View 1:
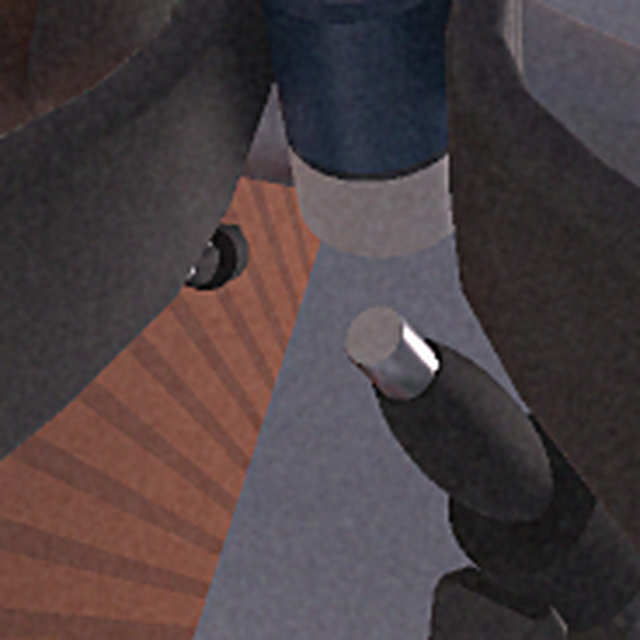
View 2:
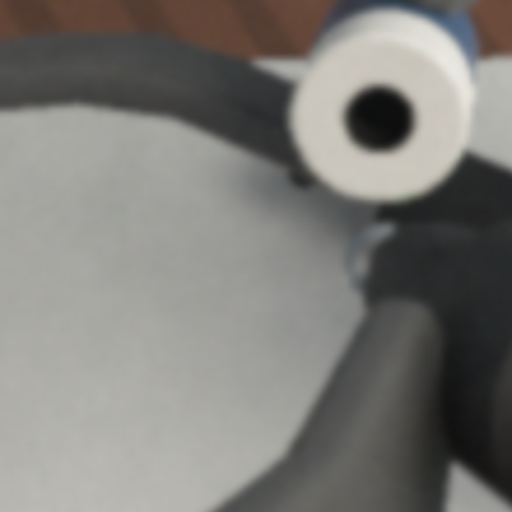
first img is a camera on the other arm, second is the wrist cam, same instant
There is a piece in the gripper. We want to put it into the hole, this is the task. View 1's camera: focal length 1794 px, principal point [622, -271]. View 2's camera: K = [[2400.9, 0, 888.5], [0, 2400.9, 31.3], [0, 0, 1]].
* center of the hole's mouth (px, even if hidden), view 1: [391, 187]
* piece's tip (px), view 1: [374, 335]
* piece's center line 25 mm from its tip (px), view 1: [479, 446]
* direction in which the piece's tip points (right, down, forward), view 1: [-0.30, -0.65, -0.70]
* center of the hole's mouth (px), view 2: [379, 119]
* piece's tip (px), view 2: [380, 262]
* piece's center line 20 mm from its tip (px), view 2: [456, 305]
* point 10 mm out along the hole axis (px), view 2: [370, 154]
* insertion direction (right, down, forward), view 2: [-0.14, -0.23, 0.96]
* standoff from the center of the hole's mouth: 0.021 m
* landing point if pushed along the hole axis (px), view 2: [398, 177]
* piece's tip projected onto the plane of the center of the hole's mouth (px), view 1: [344, 158]

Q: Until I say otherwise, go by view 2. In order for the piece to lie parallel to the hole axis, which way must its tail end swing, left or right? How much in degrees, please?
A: 14.8 degrees left

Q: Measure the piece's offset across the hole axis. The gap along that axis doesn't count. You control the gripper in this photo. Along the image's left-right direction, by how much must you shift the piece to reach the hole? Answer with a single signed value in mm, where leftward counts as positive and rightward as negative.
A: +2 mm

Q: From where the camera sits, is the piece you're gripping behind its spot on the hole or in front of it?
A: Behind

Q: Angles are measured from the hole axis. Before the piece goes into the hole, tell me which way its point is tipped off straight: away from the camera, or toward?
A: Away

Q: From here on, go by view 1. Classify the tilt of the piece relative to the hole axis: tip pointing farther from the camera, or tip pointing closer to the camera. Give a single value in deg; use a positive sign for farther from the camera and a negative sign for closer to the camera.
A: -9.3

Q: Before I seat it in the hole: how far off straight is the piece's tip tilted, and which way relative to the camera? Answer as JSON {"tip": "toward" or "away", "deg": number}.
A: {"tip": "toward", "deg": 9.3}
